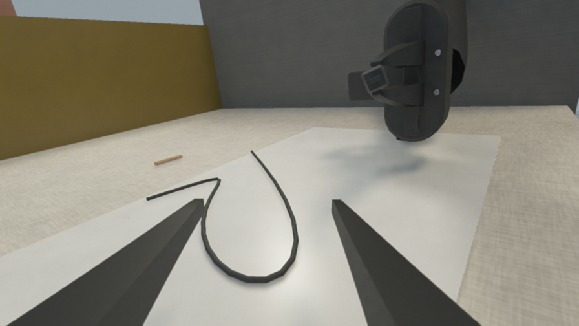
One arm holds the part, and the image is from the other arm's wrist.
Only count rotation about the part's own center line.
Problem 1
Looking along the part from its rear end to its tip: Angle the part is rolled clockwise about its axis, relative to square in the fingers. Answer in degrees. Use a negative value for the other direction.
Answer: 20.8
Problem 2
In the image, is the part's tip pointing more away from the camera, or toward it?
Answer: Toward
